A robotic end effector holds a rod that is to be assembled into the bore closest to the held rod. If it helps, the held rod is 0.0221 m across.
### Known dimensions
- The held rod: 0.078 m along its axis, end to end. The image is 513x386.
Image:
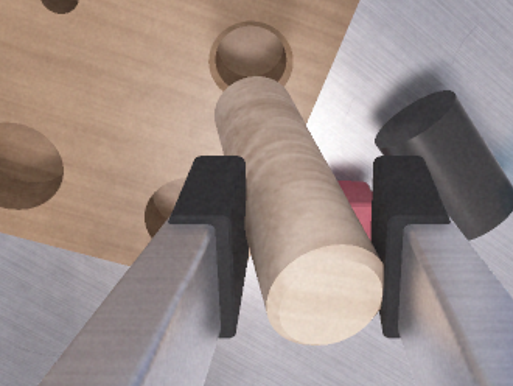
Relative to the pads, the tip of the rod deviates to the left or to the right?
Left

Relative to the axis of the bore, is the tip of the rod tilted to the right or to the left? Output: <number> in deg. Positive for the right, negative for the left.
-9

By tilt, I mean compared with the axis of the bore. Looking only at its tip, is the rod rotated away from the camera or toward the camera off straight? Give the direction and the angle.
Toward the camera, 4°

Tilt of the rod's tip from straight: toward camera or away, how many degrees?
Toward, 4°

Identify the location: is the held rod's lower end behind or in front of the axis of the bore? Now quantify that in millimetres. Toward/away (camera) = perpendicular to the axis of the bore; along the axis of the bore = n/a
Behind, 6 mm

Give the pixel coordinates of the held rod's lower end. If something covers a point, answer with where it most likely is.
(253, 110)

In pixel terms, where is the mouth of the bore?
(251, 62)

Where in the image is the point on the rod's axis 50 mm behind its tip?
(294, 212)

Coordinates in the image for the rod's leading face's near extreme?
(252, 80)

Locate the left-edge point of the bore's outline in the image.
(215, 63)

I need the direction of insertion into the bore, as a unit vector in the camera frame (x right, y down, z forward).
[-0.10, -0.37, 0.93]

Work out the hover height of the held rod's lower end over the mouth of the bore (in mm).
27 mm

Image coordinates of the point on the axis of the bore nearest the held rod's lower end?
(252, 91)

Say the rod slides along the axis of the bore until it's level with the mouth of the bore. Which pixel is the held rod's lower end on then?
(251, 79)
